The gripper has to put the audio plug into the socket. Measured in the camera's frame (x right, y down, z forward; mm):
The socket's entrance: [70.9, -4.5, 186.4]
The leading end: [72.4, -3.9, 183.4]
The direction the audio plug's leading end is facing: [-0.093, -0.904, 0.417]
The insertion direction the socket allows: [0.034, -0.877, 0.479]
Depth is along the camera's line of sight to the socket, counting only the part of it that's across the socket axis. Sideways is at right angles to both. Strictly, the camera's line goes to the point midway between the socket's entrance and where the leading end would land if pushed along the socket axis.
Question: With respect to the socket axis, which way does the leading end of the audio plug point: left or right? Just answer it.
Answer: Left

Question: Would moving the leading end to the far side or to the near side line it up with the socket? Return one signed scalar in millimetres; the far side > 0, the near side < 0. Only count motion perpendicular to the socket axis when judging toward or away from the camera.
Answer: 1

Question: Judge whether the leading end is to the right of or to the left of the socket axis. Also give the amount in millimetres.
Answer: Right, 2 mm

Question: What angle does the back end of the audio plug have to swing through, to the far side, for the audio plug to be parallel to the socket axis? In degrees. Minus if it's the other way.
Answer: -6
